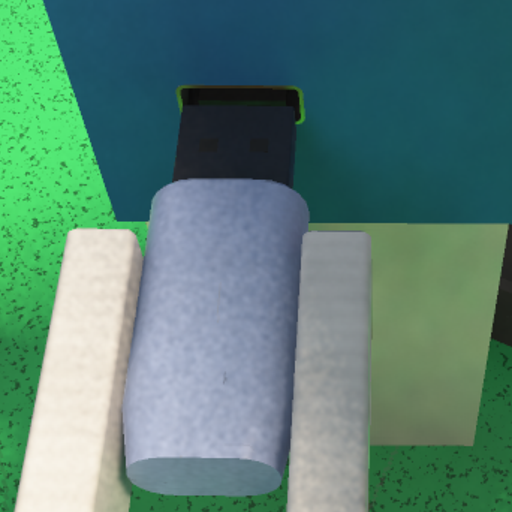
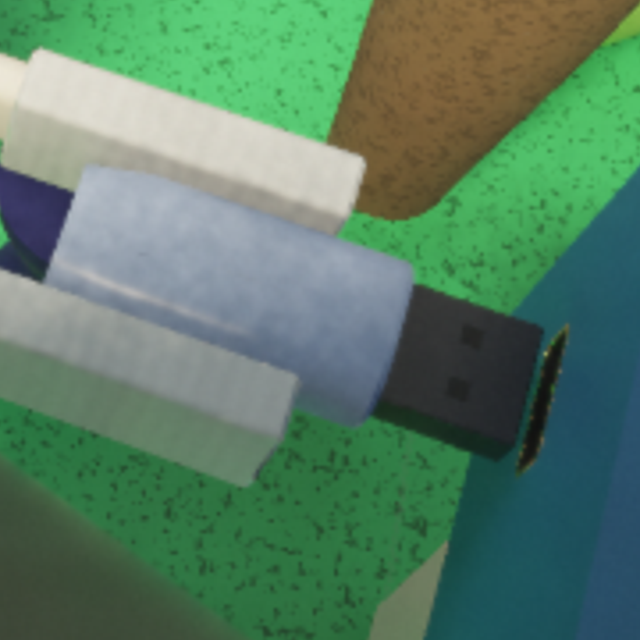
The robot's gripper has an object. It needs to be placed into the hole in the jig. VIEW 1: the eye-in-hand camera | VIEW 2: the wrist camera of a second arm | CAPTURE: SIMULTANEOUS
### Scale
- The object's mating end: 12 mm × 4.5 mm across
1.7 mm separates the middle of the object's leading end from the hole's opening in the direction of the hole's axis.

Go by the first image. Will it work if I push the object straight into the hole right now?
Yes. It's lined up and straight, so slide it straight in.
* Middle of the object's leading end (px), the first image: [240, 118]
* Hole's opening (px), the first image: [241, 104]
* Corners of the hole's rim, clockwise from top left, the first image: [179, 87], [298, 88], [301, 121], [186, 120]
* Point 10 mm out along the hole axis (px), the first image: [234, 177]
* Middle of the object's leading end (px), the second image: [522, 395]
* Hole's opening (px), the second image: [542, 401]
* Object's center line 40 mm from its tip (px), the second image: [82, 240]
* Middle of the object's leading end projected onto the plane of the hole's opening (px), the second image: [541, 402]
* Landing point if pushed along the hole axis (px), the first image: [241, 106]
